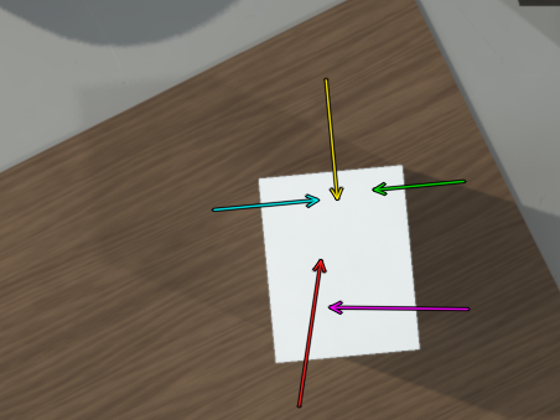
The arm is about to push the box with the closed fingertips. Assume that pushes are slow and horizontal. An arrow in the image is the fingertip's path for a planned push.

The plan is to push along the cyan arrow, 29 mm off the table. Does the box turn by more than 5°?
Yes.
